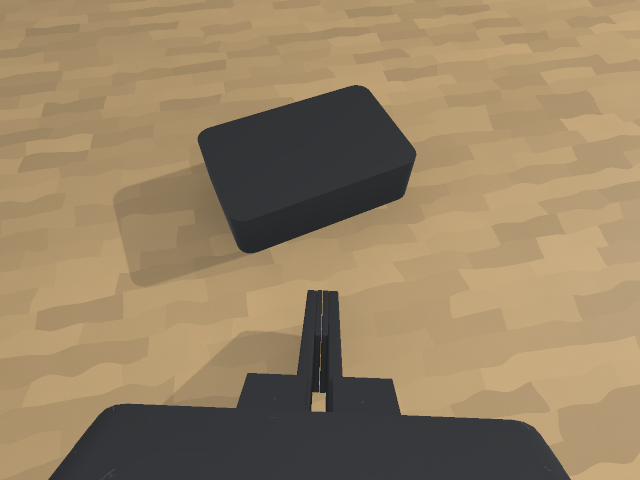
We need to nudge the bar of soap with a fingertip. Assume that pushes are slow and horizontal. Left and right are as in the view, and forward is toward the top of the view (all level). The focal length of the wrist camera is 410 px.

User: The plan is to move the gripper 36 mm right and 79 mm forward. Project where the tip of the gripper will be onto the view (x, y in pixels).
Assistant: (398, 152)

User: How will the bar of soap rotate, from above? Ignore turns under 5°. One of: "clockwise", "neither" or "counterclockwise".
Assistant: counterclockwise

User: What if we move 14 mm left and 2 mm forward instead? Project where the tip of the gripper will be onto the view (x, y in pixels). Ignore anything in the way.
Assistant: (283, 308)

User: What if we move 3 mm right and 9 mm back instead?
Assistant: (330, 338)

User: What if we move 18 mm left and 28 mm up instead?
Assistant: (264, 280)

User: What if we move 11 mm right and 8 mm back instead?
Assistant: (354, 336)

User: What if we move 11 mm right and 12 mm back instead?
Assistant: (355, 349)
